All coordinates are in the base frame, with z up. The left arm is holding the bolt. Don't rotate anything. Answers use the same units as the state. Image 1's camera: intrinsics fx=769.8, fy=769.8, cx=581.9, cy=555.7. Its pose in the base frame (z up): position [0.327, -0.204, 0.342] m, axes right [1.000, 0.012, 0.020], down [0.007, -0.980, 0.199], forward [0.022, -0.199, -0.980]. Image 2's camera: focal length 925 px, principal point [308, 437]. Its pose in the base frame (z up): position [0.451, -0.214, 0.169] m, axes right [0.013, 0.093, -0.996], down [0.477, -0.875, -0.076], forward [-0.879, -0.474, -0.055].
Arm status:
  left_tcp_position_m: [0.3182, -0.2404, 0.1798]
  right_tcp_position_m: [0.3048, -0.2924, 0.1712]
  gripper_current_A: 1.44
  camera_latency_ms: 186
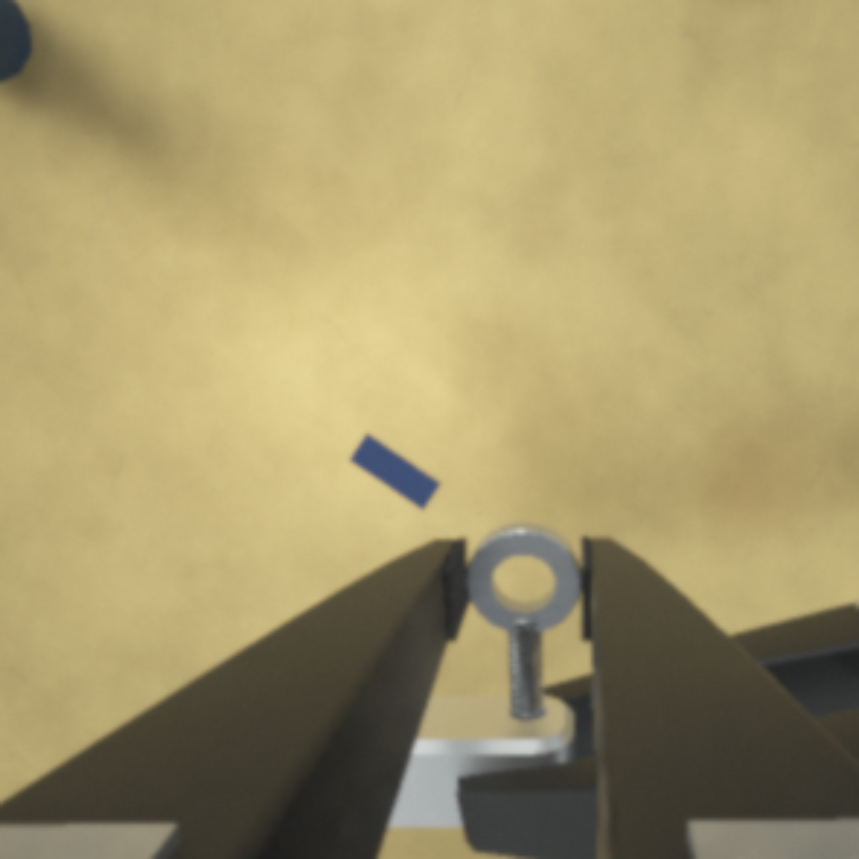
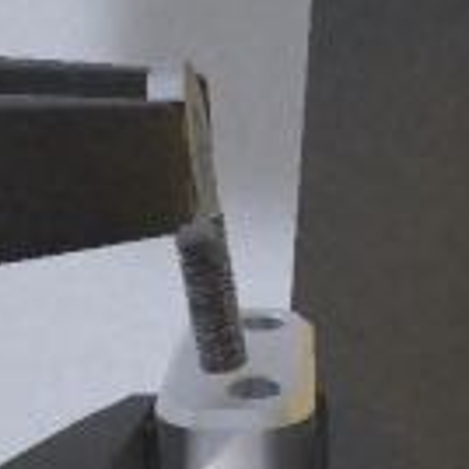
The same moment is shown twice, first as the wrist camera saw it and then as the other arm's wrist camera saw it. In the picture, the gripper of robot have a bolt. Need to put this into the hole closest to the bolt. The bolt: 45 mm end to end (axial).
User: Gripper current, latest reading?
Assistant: 1.44 A

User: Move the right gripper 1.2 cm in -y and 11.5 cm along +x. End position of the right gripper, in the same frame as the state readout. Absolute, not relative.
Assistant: [0.4198, -0.3044, 0.1712]
